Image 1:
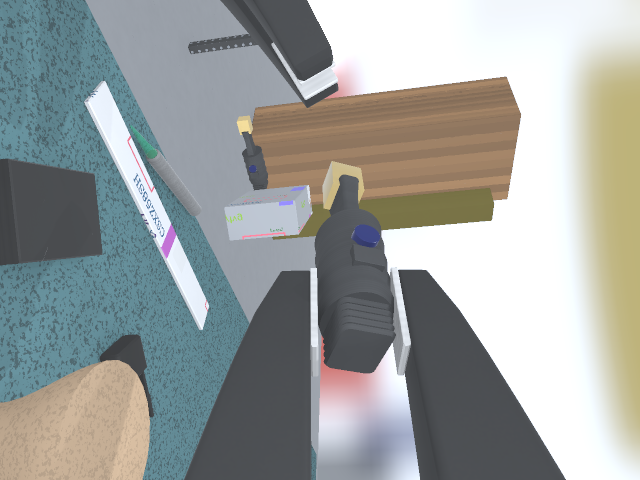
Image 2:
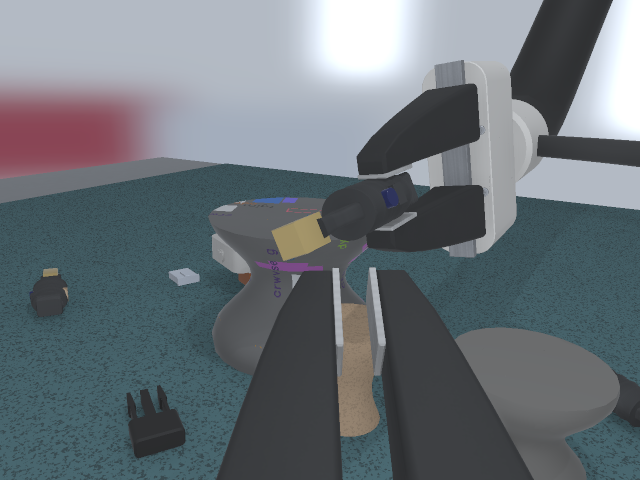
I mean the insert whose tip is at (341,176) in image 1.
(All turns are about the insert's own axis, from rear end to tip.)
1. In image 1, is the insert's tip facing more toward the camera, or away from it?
Away

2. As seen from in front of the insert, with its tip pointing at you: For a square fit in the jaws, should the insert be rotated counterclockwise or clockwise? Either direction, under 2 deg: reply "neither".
Clockwise

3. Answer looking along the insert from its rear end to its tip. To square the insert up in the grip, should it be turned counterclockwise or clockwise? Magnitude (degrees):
Counterclockwise, 16.6 deg

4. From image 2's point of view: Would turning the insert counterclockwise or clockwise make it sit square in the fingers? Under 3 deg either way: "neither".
Clockwise
